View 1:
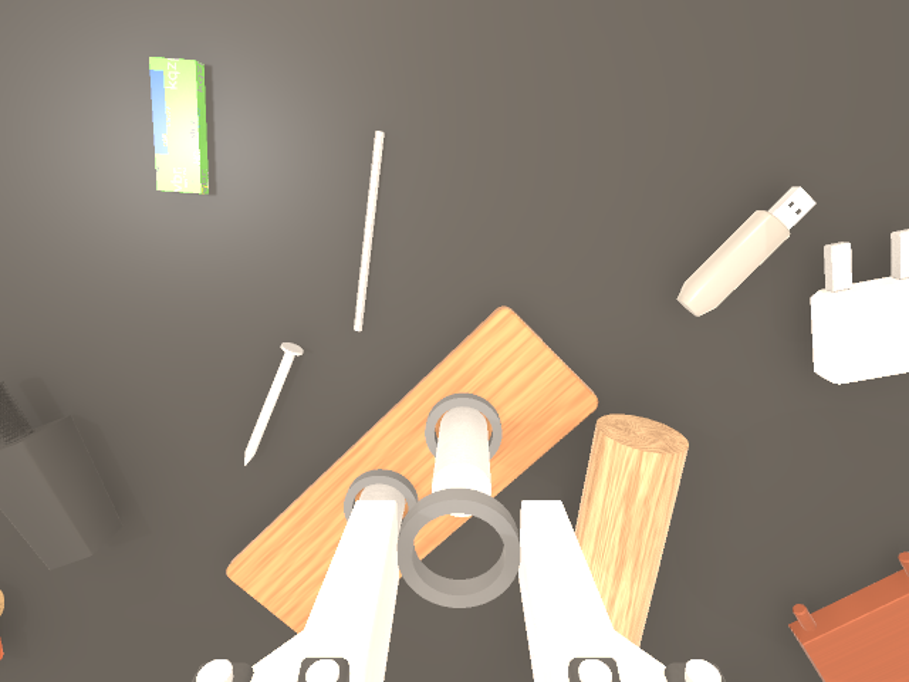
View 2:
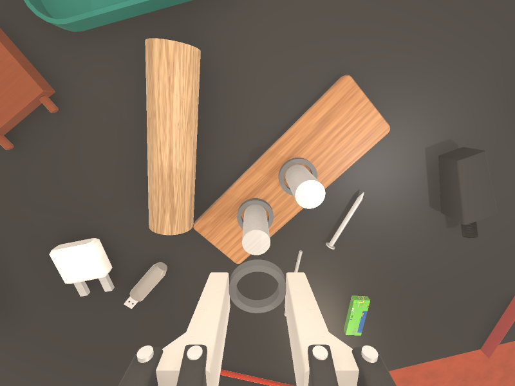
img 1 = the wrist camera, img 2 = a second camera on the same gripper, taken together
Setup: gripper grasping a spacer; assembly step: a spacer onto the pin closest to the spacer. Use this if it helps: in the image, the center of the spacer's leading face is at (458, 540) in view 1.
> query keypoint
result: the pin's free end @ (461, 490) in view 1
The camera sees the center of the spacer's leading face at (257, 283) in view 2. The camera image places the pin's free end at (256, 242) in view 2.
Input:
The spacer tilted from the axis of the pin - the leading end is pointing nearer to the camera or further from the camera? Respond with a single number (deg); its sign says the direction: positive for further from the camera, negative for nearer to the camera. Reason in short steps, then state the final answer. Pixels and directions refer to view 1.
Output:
If it were straight, the spacer would be seen about 36° from end-on
It's seen about 36° from end-on
Its rear end leans 36 - 36 = 0°
So: 0
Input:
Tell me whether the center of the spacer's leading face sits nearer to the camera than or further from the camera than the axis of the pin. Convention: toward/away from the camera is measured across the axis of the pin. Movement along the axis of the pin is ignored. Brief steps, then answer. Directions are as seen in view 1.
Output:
View 1: leading end at (458, 540), pin at (461, 490)
View 2: leading end at (257, 283), pin at (256, 242)
Let g be the gap along the axis, d the offset away from view 1's camera, and s the offset to the right in view 1
s ≈ -0.2 mm
In view 1 it looks 11.4 mm out along the axis: 0.51 g + 0.86 d = 11.4
In view 2 it looks 20.0 mm out along the axis: 0.5 g - 0.86 d - 0.06 s = 20.0
Solving: g = 31.1 mm, d = -5.2 mm
So: Nearer
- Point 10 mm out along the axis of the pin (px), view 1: (460, 509)
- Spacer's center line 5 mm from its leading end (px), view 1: (458, 554)
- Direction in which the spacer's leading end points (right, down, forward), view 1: [0.02, -0.24, 0.97]
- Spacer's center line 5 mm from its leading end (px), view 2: (257, 289)
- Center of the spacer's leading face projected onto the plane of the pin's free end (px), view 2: (256, 250)
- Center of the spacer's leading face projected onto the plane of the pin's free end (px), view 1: (461, 474)
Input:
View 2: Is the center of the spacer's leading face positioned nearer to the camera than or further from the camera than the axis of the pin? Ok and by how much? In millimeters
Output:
5.2 mm further
